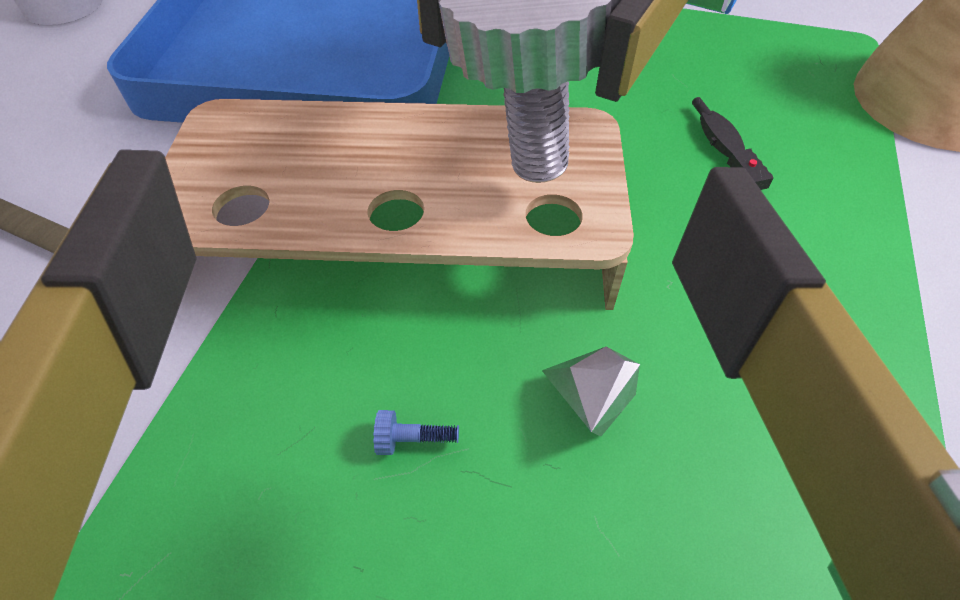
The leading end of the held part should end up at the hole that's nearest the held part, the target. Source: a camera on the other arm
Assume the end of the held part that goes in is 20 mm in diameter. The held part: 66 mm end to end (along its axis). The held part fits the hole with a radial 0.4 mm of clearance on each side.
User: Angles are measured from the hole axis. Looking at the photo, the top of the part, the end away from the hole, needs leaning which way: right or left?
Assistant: right

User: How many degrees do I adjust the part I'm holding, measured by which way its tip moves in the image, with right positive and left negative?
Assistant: -6°

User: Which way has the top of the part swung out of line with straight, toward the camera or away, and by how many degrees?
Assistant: Toward the camera, 4°

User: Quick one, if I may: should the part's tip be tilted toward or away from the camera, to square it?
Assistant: Toward

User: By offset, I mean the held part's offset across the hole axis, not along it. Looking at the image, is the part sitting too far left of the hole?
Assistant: Yes

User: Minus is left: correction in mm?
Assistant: 7 mm

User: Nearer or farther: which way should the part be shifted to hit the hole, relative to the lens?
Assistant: Nearer

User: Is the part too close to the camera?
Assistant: No.

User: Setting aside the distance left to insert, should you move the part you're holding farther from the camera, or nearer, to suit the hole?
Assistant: Nearer
